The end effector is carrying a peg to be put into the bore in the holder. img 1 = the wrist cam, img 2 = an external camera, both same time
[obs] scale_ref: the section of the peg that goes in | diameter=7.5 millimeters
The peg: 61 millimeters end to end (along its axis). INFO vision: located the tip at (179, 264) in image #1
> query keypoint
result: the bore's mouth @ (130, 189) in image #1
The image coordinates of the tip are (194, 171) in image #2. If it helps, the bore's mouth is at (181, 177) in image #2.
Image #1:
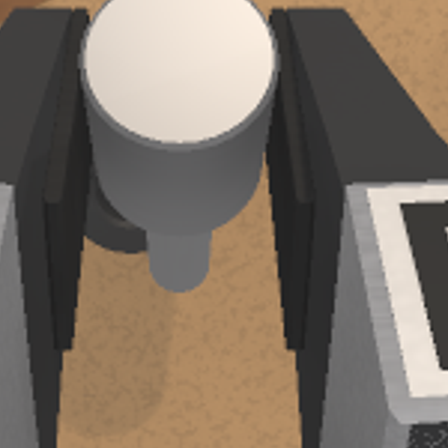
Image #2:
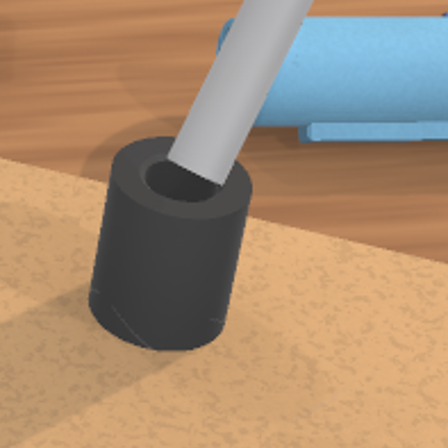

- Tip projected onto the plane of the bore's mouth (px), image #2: (184, 223)
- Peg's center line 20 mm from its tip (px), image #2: (266, 24)
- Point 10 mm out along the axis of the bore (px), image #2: (194, 111)
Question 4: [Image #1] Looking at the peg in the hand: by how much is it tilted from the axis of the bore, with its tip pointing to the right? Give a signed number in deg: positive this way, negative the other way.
1
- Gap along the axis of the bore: 7.9 mm
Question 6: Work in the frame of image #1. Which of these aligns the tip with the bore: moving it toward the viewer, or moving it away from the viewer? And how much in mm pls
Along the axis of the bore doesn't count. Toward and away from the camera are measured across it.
Toward, 8.0 mm
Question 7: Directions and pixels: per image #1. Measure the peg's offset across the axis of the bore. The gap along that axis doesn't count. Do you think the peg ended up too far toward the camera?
No
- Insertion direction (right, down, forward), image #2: [-0.08, 0.86, 0.50]
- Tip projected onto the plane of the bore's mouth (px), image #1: (177, 246)
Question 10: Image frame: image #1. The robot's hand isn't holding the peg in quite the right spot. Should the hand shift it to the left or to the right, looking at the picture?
It should shift it to the left.
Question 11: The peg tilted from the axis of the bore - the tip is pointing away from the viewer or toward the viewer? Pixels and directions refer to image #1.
Away
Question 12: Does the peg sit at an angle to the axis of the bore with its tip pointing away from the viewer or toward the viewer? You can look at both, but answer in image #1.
Away
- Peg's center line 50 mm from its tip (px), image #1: (179, 109)
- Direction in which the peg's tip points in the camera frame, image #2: [-0.43, 0.90, 0.04]
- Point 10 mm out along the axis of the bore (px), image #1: (128, 208)
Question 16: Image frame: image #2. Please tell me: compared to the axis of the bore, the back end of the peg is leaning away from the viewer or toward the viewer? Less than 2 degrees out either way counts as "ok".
Away
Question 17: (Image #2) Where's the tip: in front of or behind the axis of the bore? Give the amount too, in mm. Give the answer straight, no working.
In front, 10.0 mm
